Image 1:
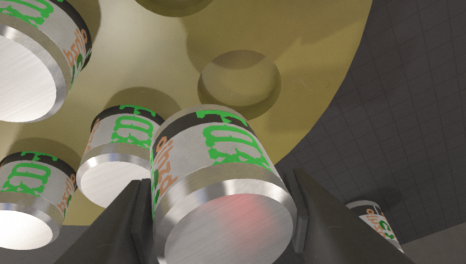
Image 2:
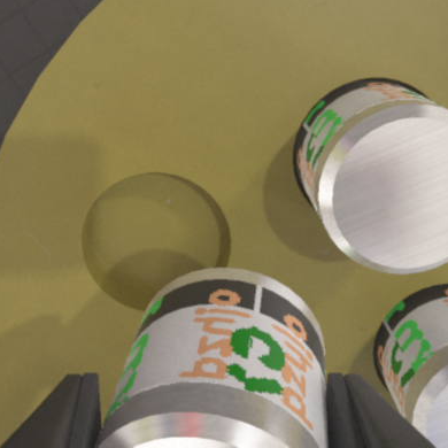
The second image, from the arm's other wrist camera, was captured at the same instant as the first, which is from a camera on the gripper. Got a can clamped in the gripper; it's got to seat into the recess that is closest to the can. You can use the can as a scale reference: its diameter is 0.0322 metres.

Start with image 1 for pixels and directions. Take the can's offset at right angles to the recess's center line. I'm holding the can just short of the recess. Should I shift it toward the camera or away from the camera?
I should shift it away from the camera.

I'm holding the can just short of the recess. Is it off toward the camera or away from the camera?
It's off toward the camera.

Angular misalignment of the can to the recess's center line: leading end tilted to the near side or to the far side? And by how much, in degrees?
Far side, 8°

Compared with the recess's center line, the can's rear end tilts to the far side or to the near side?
Near side

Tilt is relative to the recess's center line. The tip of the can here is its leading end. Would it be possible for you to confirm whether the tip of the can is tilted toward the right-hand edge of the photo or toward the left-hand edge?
It is tilted toward the left-hand edge.

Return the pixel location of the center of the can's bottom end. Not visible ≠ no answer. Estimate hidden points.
(203,148)

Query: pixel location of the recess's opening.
(239,88)

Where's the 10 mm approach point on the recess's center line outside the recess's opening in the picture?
(242,103)

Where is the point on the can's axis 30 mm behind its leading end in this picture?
(224,220)

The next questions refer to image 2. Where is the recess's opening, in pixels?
(156,244)

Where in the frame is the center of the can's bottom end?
(231,339)

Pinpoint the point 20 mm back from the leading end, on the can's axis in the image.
(217,423)

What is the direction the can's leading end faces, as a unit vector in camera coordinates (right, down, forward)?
[0.16, -0.40, 0.90]

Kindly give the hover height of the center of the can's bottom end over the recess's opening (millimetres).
37 mm

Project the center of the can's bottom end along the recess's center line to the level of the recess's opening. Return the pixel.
(223,258)

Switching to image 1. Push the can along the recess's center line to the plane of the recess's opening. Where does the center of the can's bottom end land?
(200,84)
